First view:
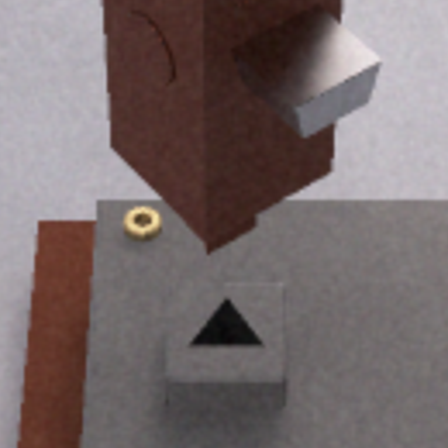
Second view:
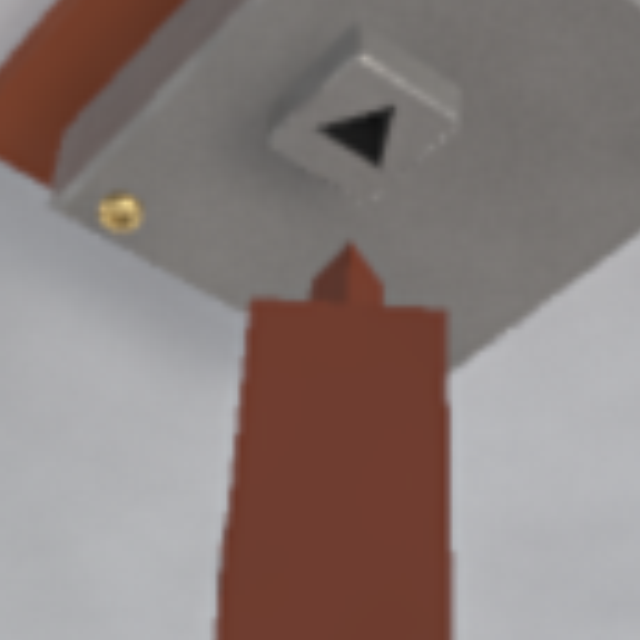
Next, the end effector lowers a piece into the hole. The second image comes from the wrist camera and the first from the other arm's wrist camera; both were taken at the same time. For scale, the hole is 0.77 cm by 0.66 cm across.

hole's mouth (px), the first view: [226, 329]
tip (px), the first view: [221, 231]
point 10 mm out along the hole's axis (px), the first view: [226, 264]
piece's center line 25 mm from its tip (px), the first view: [220, 49]
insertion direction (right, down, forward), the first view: [0.03, 0.68, 0.73]
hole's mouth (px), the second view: [362, 134]
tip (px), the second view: [348, 266]
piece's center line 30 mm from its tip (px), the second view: [334, 589]
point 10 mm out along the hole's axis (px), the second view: [363, 209]
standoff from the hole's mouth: 16 mm
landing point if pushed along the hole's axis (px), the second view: [348, 140]
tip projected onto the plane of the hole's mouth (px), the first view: [221, 338]

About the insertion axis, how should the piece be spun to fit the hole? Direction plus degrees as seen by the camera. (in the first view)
CW 37°

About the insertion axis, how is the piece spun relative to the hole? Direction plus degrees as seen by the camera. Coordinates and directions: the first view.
CCW 37°

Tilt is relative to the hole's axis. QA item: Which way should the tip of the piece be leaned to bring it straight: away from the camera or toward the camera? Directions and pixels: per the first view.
The tip should be leaned 3° toward the camera.

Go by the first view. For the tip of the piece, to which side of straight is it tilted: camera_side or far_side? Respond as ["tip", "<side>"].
["tip", "far_side"]

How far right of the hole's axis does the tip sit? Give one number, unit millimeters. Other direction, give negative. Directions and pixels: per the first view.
-1

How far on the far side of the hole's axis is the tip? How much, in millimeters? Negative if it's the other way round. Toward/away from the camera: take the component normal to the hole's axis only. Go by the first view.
-1

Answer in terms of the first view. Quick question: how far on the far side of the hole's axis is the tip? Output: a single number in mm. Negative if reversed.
-1

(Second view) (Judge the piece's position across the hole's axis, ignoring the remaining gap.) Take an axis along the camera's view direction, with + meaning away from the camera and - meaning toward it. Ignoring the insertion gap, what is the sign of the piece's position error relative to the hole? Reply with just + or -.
+
